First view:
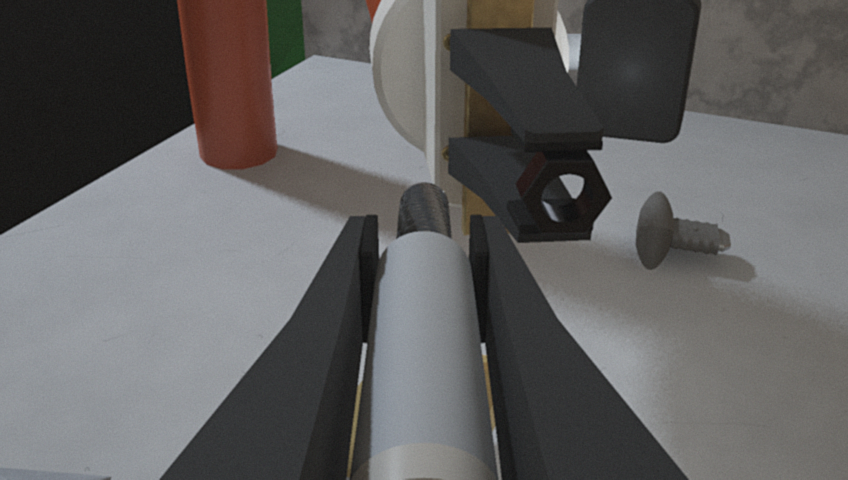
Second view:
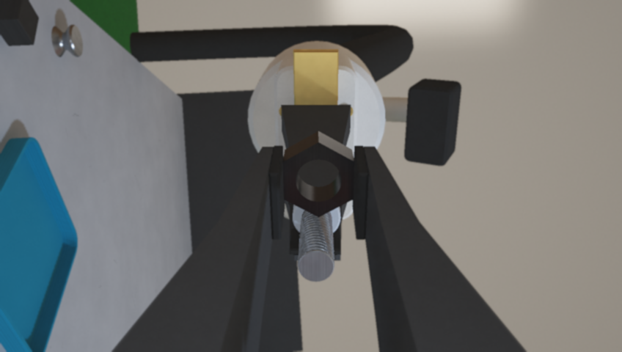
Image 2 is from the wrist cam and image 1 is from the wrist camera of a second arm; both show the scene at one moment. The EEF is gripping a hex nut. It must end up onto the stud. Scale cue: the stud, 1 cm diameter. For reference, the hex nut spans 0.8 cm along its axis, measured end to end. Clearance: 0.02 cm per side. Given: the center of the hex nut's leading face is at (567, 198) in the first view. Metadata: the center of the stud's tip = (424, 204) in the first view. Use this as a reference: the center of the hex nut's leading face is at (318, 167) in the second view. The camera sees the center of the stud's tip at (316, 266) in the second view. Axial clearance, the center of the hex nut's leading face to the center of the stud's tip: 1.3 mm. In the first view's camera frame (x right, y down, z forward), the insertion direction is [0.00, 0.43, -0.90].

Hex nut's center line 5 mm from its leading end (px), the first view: (562, 189)
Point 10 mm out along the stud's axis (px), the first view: (424, 185)
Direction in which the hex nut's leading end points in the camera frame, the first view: [0.01, 0.44, -0.90]
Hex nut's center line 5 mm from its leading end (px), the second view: (318, 175)
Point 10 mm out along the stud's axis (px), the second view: (315, 288)
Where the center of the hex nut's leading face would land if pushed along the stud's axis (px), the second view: (318, 165)
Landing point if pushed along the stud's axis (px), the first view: (568, 201)
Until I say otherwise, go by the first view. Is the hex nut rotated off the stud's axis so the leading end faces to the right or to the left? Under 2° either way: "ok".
ok
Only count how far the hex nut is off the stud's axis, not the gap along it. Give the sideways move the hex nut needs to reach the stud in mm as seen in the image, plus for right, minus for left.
-27.9 mm
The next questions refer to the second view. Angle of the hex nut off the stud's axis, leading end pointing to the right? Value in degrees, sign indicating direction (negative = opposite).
0
